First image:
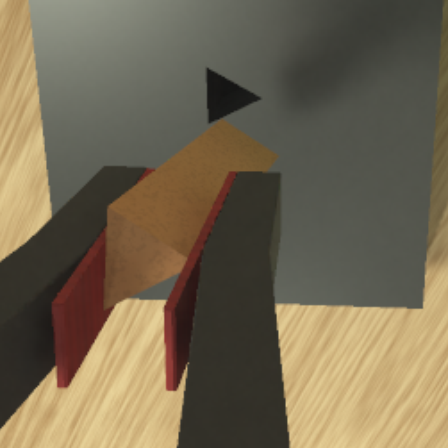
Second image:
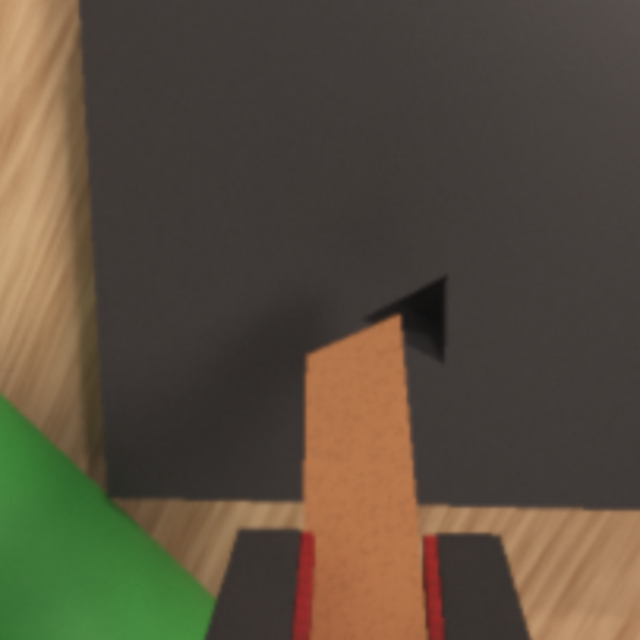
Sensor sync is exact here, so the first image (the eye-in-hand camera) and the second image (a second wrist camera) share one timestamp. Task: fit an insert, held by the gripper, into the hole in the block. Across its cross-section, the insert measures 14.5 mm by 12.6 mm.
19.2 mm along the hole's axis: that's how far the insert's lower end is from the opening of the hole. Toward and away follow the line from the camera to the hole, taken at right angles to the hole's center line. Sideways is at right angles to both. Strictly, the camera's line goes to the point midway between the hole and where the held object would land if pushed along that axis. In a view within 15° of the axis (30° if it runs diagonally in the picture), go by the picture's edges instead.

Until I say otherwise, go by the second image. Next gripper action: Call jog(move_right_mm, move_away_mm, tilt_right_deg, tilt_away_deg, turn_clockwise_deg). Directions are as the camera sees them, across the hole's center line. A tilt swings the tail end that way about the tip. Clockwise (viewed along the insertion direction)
jog(7.4, 3.6, -1, -16, 0)
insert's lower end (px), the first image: (239, 153)
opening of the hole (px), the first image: (225, 96)
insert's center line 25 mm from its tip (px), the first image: (204, 190)
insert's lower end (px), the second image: (368, 355)
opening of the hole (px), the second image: (417, 319)
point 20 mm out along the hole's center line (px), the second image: (422, 381)
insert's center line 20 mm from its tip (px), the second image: (373, 467)
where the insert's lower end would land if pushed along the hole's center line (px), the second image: (368, 299)
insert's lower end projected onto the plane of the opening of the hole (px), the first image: (257, 110)
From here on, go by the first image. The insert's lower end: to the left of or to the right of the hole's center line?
right
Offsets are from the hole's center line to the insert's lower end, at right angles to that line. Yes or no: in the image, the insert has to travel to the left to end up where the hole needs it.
Yes
